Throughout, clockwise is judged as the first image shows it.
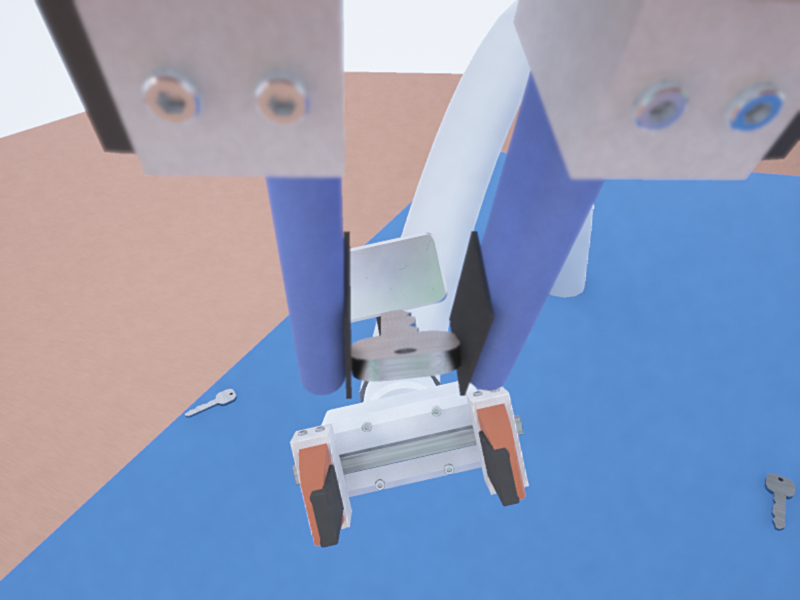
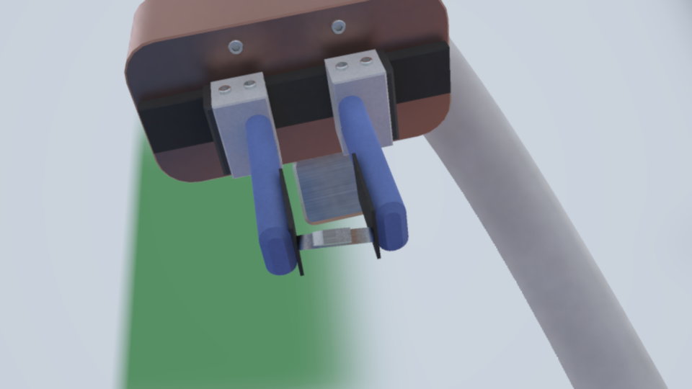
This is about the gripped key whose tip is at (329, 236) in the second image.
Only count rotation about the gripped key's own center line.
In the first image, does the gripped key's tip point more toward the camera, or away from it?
away
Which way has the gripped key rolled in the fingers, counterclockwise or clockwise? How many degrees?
counterclockwise, 6 degrees
